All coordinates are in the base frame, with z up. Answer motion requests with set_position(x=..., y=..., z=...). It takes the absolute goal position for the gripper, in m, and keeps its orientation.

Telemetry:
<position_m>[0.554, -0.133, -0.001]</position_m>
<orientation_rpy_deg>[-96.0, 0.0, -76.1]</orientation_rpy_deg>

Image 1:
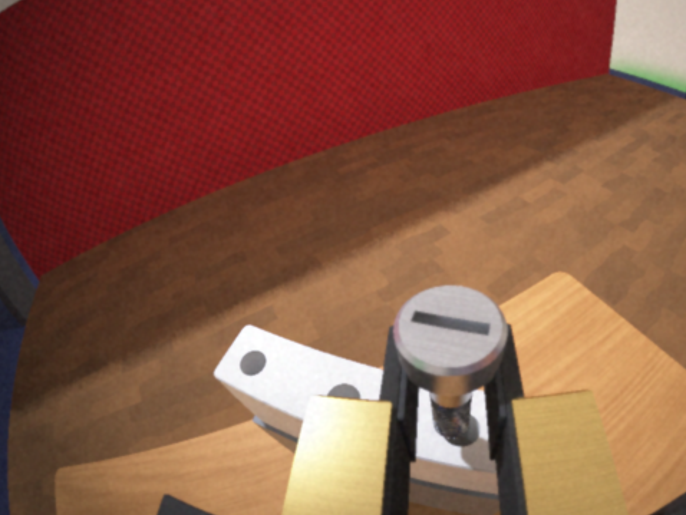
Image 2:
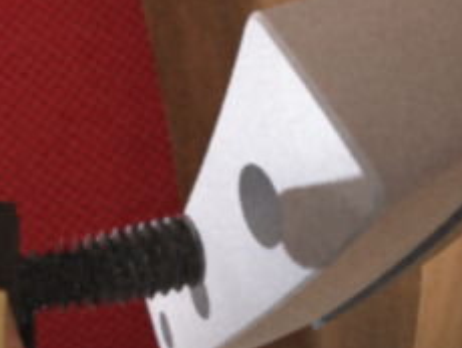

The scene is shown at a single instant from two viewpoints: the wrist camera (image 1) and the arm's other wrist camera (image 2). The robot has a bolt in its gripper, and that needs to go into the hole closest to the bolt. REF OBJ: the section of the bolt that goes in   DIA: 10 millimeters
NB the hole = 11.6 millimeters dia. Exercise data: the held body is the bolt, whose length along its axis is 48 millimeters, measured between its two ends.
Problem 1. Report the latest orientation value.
[-96.0, 0.0, -76.1]
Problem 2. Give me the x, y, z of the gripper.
[0.554, -0.133, -0.001]
